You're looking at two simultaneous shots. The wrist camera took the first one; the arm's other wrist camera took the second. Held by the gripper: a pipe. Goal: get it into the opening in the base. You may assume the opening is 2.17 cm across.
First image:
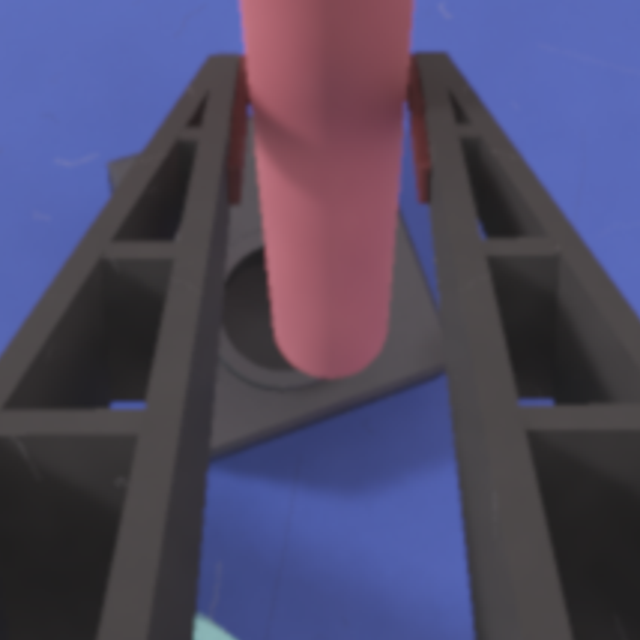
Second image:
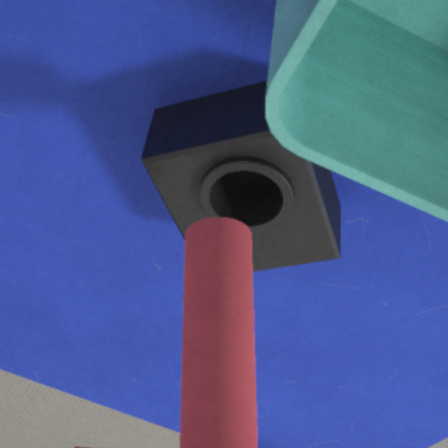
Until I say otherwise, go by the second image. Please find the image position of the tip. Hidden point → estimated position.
(218, 236)
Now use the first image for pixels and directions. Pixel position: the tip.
(330, 322)
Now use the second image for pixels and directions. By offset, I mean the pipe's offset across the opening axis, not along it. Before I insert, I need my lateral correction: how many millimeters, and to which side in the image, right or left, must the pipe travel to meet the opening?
6 mm, right
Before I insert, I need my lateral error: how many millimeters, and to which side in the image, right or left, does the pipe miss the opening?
6 mm, left
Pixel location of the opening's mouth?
(246, 199)
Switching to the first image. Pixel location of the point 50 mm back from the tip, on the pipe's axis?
(329, 191)
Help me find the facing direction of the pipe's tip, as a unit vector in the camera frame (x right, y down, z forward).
[0.01, 0.51, 0.86]
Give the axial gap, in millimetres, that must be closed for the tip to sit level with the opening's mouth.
21 mm
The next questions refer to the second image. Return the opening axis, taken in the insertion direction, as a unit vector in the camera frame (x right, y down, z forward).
[0.11, -0.79, 0.61]
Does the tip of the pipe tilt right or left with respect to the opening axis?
Left
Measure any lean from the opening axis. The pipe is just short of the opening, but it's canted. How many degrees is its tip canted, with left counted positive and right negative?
+7°
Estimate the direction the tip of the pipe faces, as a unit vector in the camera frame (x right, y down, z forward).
[0.00, -0.89, 0.45]
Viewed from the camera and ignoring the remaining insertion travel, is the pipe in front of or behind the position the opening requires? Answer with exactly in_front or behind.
in_front
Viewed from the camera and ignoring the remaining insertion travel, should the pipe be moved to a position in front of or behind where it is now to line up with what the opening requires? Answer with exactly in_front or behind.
behind
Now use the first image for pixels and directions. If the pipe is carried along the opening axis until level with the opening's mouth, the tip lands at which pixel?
(317, 340)
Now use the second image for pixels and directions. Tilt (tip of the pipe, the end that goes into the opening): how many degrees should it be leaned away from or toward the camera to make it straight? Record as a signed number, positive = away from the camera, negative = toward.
10°
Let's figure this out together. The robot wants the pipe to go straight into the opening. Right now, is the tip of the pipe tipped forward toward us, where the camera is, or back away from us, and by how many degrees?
Forward toward us, 10 degrees.
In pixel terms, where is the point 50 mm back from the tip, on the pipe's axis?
(218, 416)
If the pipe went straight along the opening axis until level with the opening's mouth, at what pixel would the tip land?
(226, 183)
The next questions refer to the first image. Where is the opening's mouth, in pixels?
(283, 306)
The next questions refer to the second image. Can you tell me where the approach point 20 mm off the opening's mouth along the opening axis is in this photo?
(239, 249)
